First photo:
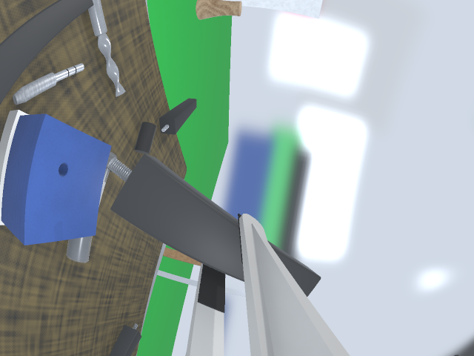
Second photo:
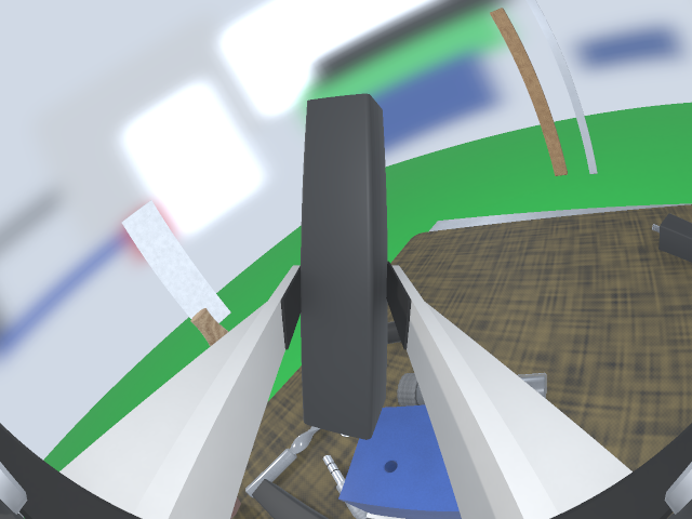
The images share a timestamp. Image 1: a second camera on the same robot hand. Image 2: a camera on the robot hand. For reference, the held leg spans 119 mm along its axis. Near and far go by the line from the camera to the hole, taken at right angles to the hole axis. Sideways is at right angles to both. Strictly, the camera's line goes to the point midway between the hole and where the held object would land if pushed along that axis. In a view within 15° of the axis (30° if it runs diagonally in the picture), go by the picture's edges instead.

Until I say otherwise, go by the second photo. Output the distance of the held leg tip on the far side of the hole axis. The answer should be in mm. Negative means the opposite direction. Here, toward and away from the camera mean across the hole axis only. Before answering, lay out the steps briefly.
The second photo: tip at [346, 432], hole at [390, 466]
The first photo: tip at [111, 162], hole at [63, 169]
Let g be the gap along the axis, d the offset away from the second photo's camera, and s the offset to the right in the second photo
s ≈ -1.0 mm
In the second photo it looks 23.2 mm out along the axis: 0.51 g + 0.86 d + 0.01 s = 23.2
In the first photo it looks -8.6 mm across the axis (down is positive): -0.87 d + 0.5 s = -8.6
Solving: g = 29.8 mm, d = 9.3 mm
Answer: 9.3
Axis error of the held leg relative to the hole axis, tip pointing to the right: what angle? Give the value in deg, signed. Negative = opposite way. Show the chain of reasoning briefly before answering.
Tip at [346, 432]
50 mm back along its center line: [346, 328]
If it were straight, that would be at [270, 356]
The difference has a component of 73.8 px to the right
At about 3.07 px/mm, that's 73.8 / 3.07 = 24.0 mm
Its rear end leans asin(24.0 / 50) = 29° that way, so its tip points to the left
Answer: -29
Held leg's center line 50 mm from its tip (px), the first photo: [202, 227]
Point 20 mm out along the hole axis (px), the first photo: [87, 176]
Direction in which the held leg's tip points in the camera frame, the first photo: [-0.79, -0.57, -0.21]
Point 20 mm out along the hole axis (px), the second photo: [371, 450]
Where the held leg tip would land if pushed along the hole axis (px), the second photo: [376, 457]
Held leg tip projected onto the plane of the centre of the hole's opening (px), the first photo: [73, 155]
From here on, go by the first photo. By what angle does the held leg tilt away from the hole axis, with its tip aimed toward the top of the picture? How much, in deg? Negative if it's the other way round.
23
